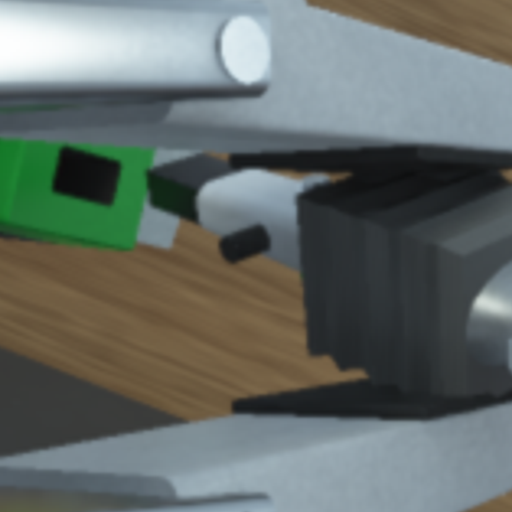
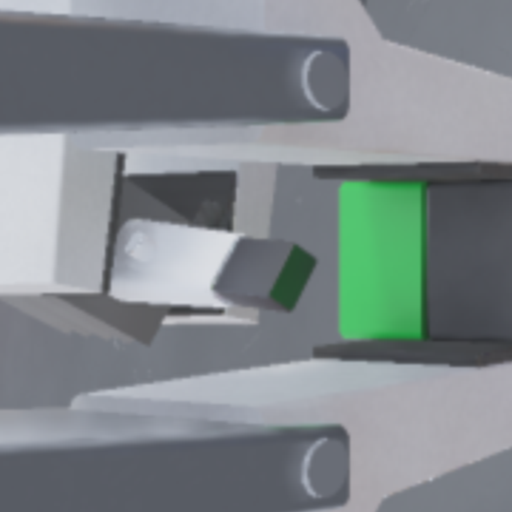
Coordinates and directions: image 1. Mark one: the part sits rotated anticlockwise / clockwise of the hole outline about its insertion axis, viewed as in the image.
anticlockwise
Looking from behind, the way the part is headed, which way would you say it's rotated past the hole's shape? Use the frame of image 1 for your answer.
Counterclockwise.
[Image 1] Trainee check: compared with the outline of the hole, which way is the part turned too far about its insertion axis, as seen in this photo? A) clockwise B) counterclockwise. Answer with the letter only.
B
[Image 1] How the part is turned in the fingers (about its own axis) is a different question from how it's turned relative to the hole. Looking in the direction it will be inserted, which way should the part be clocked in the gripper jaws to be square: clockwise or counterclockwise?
Clockwise
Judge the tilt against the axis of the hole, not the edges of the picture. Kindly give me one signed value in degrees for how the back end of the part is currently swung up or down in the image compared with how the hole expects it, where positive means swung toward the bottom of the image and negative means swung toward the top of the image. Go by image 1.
+10.7°
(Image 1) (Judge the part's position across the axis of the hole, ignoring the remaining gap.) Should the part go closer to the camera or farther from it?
Closer
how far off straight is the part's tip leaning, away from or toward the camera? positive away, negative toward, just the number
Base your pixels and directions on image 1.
+5.1°
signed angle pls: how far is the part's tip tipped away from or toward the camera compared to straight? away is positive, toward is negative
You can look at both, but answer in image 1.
+5.1°
